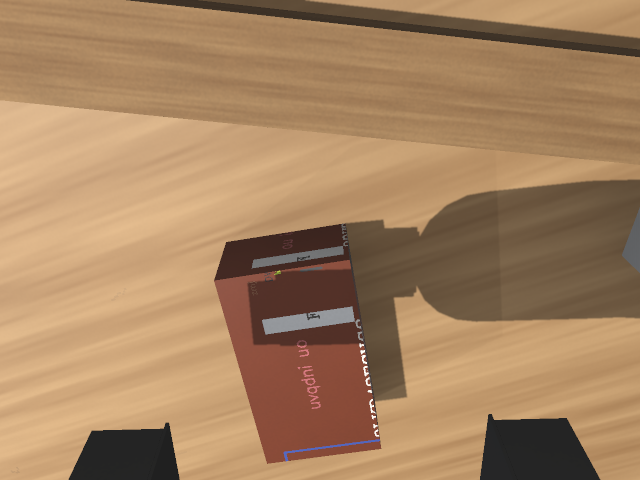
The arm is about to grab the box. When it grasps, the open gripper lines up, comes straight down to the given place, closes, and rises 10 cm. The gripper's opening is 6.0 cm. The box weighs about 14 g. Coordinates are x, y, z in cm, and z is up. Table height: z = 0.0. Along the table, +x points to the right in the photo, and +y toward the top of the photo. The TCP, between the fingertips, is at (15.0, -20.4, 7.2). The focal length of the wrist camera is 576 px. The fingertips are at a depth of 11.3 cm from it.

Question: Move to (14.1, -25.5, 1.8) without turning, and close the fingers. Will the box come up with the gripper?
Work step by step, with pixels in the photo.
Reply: Open fingertips: (204, 446) and (393, 441)
Their height above the table: 1.8 cm
Way in: clear.
The fingers overlap it by 0.5 cm from their tips.
Width at the pads: 3.6 cm
Once gripped, the pads press on it head-on.
Weight: about 14 g
Center of mass: (305, 347), 3.0 cm horizontally from the middle of where it's gripped
The pads can hold that.
Answer: Yes.

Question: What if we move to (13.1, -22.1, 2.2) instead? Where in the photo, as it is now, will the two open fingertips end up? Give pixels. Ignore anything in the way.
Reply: (155, 367) and (364, 361)

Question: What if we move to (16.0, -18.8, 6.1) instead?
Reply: (228, 359) and (529, 351)

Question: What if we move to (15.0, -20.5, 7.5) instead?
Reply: (173, 477) and (487, 469)

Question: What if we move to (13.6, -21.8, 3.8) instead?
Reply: (159, 395) and (390, 389)

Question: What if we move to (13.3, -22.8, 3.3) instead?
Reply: (157, 413) and (376, 407)
